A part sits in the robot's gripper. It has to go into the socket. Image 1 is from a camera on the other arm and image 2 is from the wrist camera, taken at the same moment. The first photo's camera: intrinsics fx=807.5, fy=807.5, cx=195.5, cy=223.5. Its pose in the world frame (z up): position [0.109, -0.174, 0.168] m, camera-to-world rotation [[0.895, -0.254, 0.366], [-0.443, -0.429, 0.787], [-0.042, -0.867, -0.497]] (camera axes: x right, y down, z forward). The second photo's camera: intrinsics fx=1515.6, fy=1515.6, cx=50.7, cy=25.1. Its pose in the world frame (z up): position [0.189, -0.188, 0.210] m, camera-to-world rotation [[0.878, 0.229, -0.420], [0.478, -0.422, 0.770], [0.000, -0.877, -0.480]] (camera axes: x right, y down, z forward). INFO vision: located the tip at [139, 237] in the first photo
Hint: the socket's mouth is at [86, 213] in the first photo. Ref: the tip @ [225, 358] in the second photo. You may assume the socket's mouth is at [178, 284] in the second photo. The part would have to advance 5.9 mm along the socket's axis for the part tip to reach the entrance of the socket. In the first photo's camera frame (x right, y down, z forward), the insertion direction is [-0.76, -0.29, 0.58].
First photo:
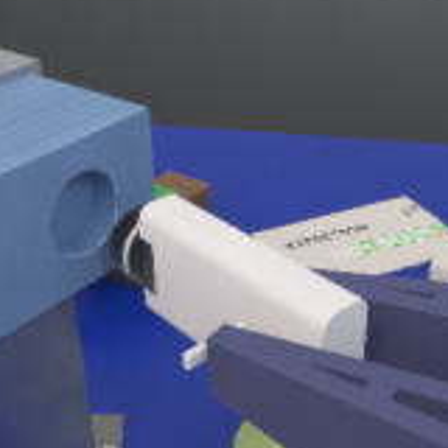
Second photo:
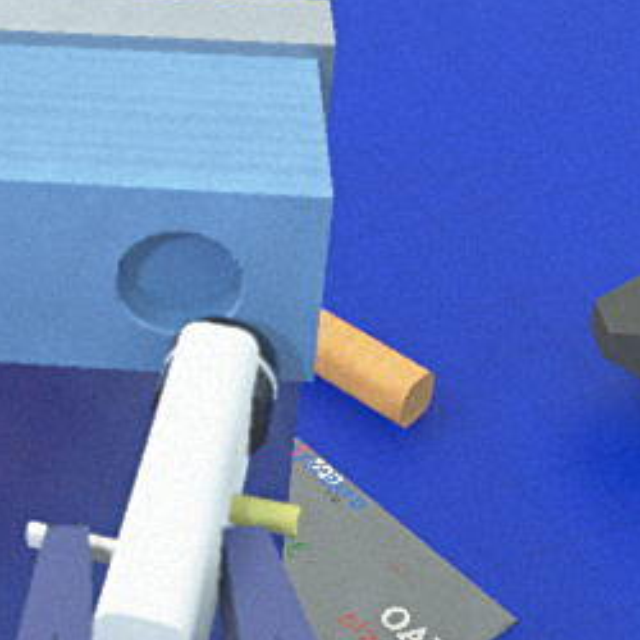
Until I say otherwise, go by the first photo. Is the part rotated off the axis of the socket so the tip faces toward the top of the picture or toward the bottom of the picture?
up

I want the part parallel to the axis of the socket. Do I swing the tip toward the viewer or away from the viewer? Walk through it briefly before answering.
Tip at [139, 237]
30 mm back along its center line: [274, 324]
If it were straight, that would be at [299, 305]
The difference has a component of 13.2 px toward the viewer
At about 3.46 px/mm, that's 13.2 / 3.46 = 3.8 mm
Its back end leans asin(3.8 / 30) = 7° that way, so its tip points away from the viewer
So: toward

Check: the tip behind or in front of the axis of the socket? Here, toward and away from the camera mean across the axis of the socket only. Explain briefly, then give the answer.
The first photo: tip at [139, 237], socket at [86, 213]
The second photo: tip at [225, 358], socket at [178, 284]
Let g be the gap along the axis, d the offset away from the first photo's camera, and s the offset downward in the first photo
s ≈ 0.2 mm
In the first photo it looks 9.1 mm out along the axis: 0.73 g + 0.68 d = 9.1
In the second photo it looks 5.1 mm across the axis (right is positive): 0.75 d - 0.66 s = 5.1
Solving: g = 6.0 mm, d = 7.0 mm
So: behind
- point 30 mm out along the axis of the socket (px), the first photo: [240, 279]
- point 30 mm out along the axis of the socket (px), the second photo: [171, 494]
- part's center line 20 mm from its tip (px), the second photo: [189, 498]
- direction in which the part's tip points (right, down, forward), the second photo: [0.27, -0.47, 0.84]
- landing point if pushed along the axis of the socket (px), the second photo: [225, 322]
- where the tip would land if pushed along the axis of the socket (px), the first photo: [113, 226]
